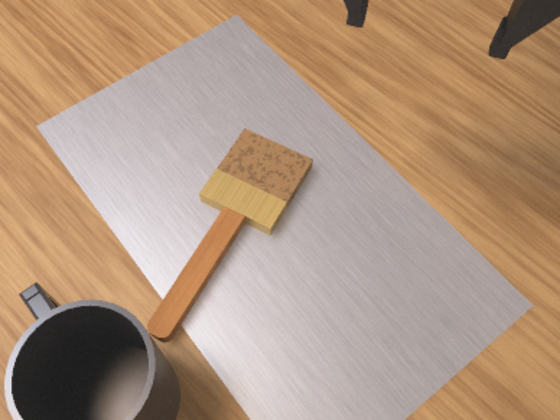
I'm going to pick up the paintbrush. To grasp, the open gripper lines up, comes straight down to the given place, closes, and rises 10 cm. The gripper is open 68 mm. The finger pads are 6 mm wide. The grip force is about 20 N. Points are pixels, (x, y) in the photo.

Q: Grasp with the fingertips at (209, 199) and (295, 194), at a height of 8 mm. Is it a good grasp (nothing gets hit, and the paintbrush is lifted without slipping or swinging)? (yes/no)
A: no
